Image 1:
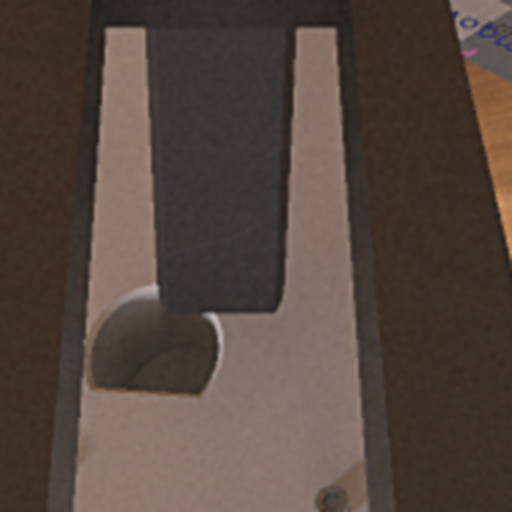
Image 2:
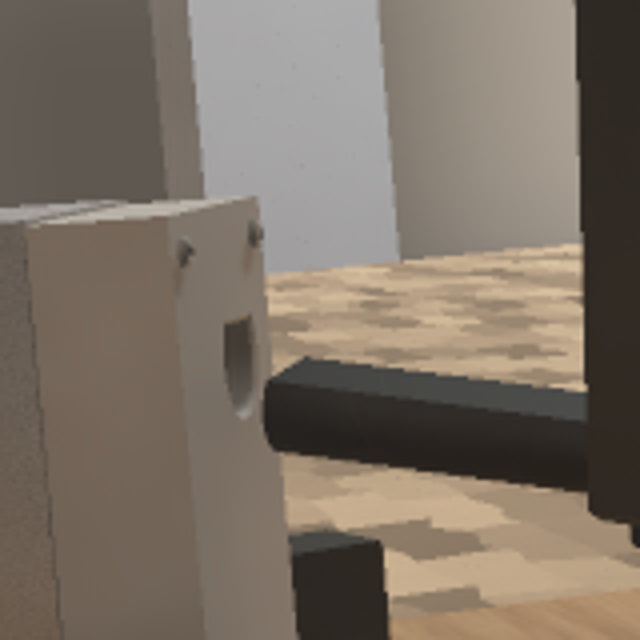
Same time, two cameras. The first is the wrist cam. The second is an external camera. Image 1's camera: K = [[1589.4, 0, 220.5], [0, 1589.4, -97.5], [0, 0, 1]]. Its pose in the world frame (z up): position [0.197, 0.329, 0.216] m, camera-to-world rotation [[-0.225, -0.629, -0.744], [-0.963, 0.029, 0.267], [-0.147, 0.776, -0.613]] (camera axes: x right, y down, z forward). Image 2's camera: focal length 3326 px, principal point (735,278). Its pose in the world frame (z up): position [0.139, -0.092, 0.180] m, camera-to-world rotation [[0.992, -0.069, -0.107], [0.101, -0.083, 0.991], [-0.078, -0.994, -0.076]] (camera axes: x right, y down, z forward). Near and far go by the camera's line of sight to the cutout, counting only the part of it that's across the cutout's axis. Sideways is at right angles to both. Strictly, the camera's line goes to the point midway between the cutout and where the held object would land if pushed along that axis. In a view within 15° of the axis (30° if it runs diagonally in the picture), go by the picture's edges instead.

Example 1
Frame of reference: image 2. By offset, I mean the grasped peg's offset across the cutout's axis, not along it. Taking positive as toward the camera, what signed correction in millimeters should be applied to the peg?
-9.5 mm
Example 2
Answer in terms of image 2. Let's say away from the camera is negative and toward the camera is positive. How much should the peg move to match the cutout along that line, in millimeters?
-9.5 mm
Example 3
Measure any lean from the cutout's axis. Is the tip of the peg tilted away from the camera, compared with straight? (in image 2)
Yes
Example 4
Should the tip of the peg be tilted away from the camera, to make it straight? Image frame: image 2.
No
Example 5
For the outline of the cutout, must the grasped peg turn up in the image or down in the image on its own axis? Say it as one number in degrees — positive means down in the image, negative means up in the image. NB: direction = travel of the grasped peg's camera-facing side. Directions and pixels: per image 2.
-9
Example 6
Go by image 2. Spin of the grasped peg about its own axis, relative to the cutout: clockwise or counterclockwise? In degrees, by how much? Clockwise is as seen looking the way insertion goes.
9° counterclockwise
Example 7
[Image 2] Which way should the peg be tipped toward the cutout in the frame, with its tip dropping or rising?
dropping
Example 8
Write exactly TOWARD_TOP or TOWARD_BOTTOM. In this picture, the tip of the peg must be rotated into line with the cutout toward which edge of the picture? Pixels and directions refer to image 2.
TOWARD_BOTTOM
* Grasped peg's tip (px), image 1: (220,282)
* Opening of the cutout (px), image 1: (152,350)
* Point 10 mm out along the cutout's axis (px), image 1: (133,316)
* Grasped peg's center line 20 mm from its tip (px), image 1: (220,182)
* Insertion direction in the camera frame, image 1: [0.20, 0.63, 0.75]
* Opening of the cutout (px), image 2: (241,357)
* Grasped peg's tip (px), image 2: (286,398)
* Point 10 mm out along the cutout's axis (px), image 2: (306,352)
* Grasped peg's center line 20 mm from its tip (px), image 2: (412,414)
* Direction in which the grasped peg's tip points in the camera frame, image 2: [-0.95, -0.11, 0.29]
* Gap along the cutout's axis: 9.1 mm
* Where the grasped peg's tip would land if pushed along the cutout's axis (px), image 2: (226,401)
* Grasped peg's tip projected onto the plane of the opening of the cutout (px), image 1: (235,314)
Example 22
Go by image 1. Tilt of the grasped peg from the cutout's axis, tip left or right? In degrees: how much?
14° left
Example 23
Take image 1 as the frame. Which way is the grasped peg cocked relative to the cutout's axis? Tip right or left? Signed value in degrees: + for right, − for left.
-14
